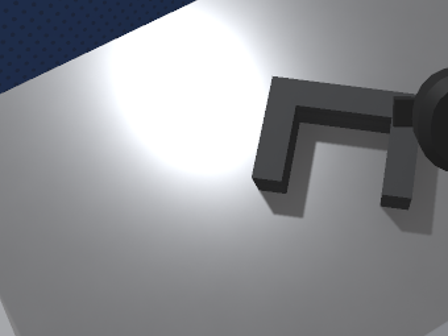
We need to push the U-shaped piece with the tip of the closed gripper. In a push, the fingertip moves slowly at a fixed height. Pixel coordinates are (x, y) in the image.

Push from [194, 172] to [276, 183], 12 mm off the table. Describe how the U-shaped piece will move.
It slides, and turns counterclockwise by about 10° (seen from above).

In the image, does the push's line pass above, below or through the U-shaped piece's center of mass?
Below it

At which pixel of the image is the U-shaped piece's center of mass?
[342, 132]

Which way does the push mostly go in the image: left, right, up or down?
right
